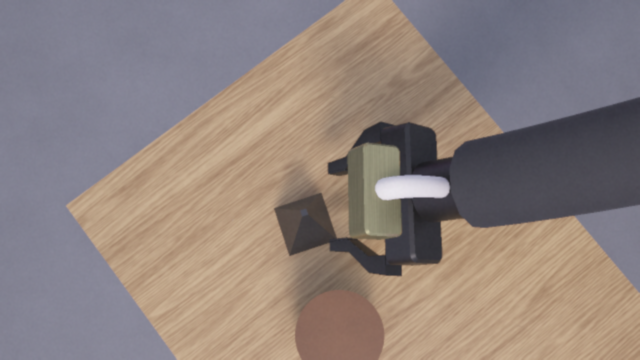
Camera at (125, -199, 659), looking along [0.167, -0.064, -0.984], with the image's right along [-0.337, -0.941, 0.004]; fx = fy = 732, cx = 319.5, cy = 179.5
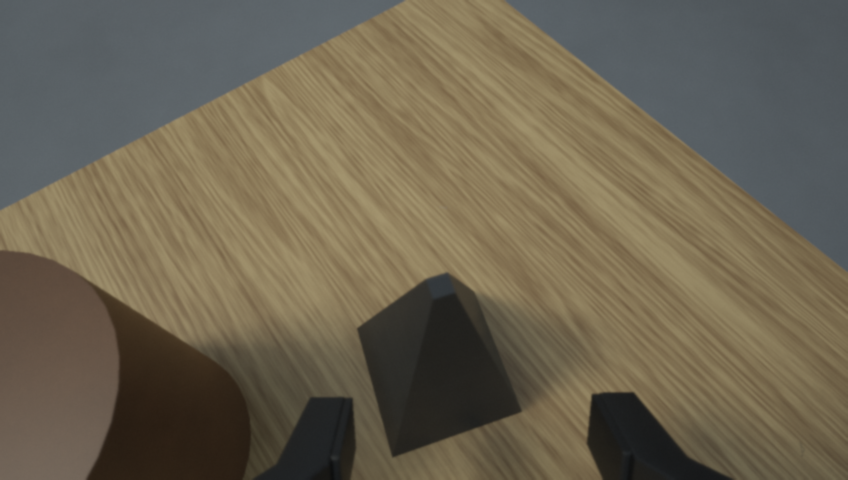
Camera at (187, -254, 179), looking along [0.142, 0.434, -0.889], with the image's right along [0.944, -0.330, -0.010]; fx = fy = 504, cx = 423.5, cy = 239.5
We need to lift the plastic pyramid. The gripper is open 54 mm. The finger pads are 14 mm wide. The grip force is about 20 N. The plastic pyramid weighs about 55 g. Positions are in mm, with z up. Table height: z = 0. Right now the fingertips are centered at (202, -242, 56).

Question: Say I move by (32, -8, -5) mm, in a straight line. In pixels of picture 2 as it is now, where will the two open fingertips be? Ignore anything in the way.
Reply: (494, 410) and (716, 407)

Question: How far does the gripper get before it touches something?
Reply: All the way
